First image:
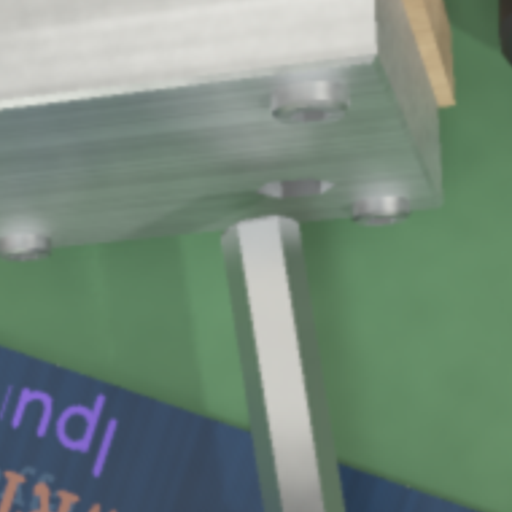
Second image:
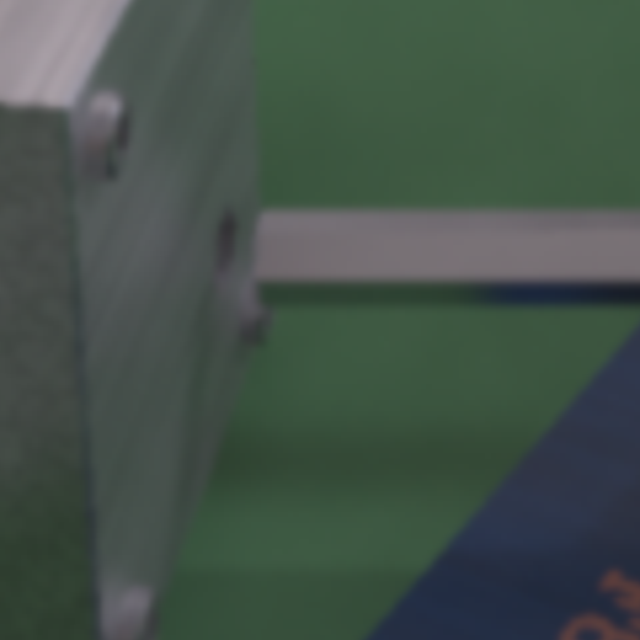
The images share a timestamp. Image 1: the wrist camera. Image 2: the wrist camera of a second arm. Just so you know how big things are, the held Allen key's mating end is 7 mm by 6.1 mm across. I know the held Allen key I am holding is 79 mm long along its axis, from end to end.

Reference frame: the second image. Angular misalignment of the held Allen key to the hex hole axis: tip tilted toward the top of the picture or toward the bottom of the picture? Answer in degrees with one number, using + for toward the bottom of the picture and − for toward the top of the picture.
+4
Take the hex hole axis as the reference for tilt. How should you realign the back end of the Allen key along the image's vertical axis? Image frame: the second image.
Tilt it down
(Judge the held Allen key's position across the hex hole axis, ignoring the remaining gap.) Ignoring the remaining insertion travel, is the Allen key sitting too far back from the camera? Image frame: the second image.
No.
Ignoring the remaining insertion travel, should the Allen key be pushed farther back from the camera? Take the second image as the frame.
Yes.
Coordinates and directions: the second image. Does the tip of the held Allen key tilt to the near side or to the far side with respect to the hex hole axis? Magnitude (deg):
Near side, 5 degrees
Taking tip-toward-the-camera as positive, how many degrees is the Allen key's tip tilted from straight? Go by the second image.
5 degrees
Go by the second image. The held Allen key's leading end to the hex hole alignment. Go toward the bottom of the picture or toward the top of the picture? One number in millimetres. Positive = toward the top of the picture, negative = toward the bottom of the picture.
+0.4
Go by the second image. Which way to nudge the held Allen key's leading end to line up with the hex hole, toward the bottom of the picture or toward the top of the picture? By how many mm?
Up, 0.4 mm
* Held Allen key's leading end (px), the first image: [258, 224]
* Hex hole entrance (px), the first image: [295, 188]
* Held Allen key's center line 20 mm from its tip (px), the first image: [294, 447]
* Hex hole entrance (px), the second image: [225, 251]
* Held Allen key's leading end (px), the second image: [256, 259]
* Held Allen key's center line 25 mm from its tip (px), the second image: [586, 257]
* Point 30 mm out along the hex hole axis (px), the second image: [611, 276]
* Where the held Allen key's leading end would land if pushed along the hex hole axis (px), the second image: [214, 256]
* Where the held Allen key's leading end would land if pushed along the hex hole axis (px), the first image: [256, 188]
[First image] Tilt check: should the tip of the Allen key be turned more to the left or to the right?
right
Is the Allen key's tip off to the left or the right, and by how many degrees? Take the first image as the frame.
The left, 6°
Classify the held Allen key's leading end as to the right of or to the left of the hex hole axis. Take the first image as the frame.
Left
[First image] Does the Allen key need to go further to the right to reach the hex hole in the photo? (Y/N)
Y
